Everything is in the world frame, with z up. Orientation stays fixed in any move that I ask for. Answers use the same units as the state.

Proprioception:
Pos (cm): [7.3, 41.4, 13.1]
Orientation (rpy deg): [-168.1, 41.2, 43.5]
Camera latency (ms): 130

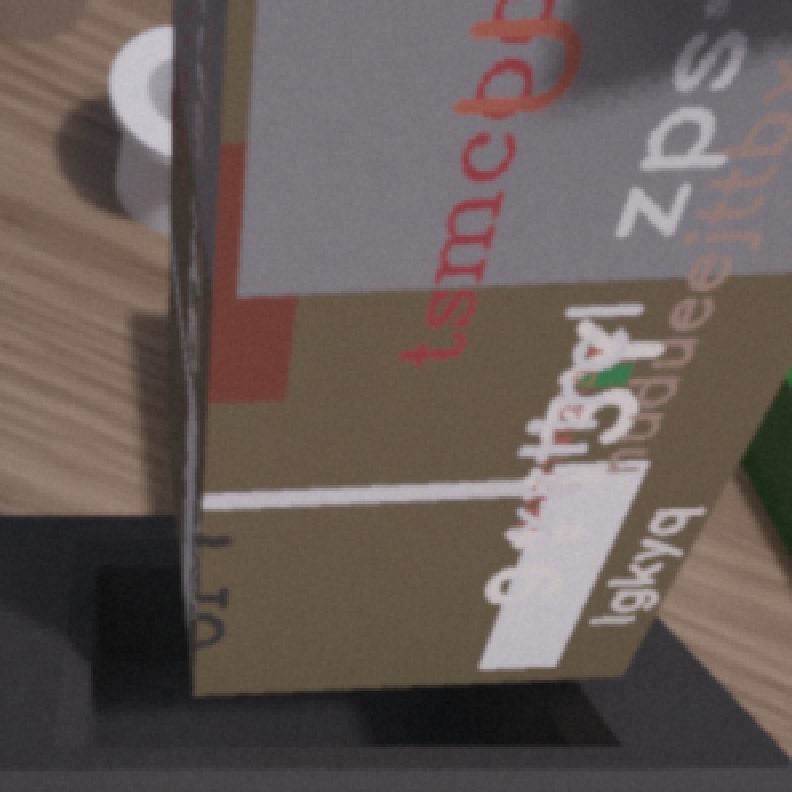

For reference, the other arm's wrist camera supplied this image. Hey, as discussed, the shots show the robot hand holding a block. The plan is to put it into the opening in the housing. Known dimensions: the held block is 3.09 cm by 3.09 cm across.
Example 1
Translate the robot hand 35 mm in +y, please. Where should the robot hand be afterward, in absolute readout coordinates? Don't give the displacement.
[7.3, 44.9, 13.1]
